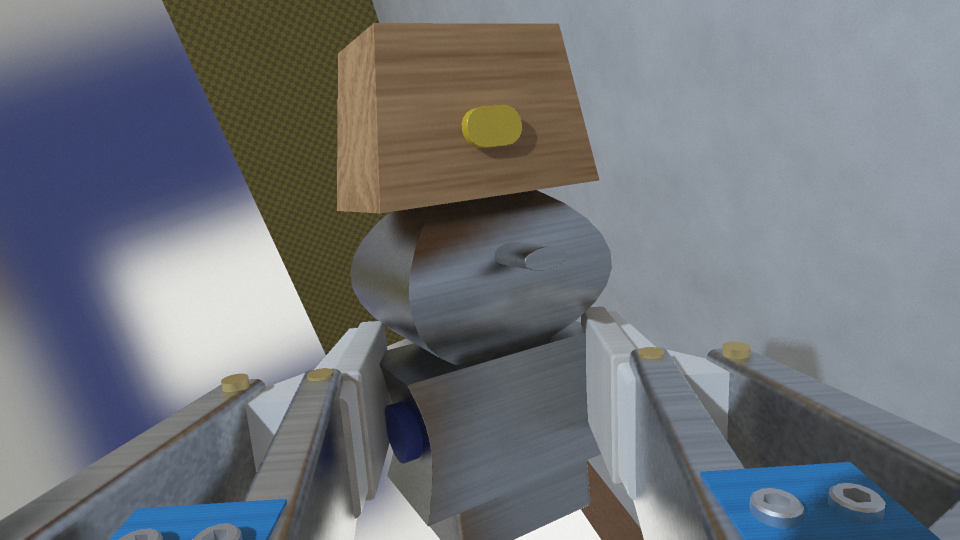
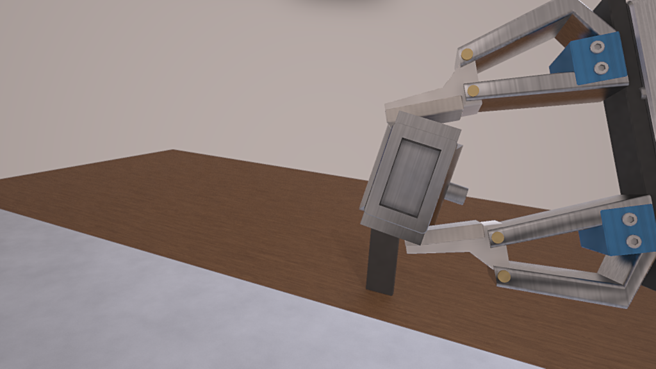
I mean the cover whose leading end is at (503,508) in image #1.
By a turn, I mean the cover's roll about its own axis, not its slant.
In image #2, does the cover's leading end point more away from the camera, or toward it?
toward

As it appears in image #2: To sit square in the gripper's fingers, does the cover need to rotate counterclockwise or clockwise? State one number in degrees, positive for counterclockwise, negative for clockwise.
28

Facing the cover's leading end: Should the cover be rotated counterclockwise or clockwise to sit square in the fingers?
counterclockwise

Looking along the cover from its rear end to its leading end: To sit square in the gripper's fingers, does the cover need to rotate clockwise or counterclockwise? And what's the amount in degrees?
clockwise, 28 degrees
